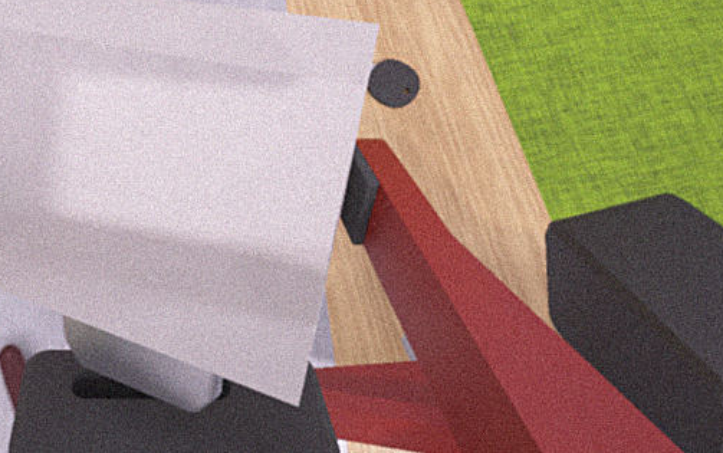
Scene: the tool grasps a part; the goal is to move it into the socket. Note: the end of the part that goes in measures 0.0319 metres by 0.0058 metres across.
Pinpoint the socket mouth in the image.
(150,385)

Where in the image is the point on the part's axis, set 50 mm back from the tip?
(136,161)

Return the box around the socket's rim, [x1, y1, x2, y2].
[70, 370, 231, 400]

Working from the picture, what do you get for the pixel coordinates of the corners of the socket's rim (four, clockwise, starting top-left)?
(74,370), (226,372), (231,400), (70,398)

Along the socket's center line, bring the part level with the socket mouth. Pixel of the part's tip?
(139,397)

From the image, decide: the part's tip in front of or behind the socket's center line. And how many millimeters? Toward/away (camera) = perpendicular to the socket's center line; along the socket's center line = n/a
In front, 2.7 mm

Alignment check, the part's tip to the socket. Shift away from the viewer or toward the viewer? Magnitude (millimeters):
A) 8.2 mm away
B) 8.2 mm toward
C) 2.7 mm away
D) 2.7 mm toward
C

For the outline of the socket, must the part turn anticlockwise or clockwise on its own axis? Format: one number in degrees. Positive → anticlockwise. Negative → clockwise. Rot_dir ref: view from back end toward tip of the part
25

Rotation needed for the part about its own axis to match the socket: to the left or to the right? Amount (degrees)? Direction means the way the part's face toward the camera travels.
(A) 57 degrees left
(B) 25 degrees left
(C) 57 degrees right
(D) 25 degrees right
D

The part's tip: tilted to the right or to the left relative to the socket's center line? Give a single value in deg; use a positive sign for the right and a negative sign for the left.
0

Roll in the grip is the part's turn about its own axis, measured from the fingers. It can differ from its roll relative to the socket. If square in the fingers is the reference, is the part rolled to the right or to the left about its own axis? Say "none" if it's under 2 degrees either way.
Left

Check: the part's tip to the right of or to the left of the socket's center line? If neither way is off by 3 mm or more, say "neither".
neither

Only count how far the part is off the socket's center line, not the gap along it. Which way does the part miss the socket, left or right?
left
